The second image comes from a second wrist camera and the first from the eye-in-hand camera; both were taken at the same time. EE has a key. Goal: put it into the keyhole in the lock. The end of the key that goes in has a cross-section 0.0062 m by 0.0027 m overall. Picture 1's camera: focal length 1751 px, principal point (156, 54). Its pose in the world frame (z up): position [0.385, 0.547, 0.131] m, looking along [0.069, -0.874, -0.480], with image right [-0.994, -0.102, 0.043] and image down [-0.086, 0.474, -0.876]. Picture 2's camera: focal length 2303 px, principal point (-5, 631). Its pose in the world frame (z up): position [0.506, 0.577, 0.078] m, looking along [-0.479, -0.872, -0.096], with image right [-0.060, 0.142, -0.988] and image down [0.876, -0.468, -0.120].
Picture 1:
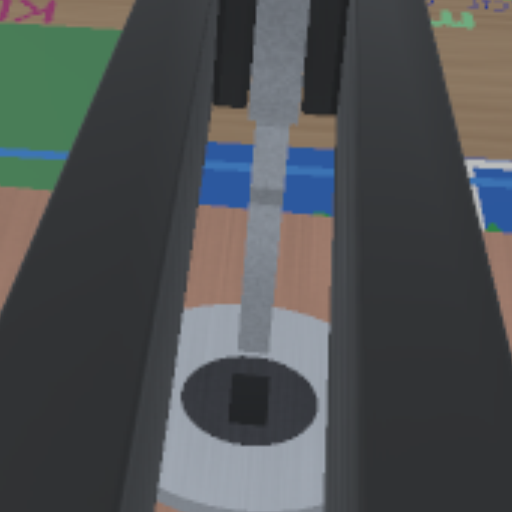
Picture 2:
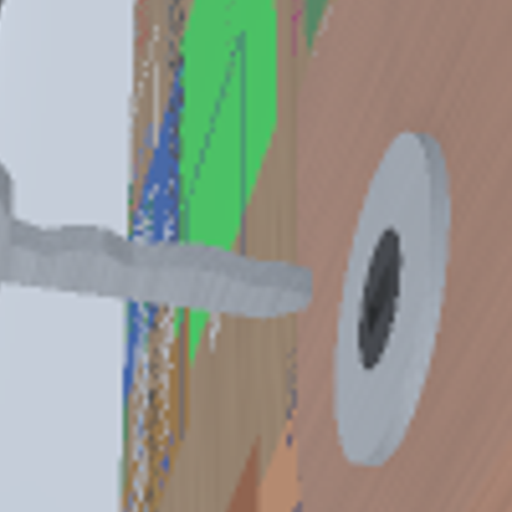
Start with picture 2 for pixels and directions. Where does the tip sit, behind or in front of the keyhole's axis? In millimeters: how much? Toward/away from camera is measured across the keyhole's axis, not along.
0 mm
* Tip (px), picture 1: (253, 345)
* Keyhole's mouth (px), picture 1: (249, 399)
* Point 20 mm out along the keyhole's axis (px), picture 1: (265, 211)
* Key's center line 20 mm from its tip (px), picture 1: (270, 150)
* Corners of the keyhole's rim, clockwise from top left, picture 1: (232, 373), (270, 377), (266, 427), (227, 423)
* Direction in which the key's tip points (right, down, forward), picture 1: [-0.04, 0.88, 0.48]
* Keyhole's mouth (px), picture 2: (379, 299)
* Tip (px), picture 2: (309, 289)
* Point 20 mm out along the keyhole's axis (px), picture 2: (147, 267)
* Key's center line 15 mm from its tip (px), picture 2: (135, 265)
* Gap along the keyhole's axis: 6 mm
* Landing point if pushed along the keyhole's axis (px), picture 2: (380, 298)
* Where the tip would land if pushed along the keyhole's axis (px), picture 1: (248, 400)
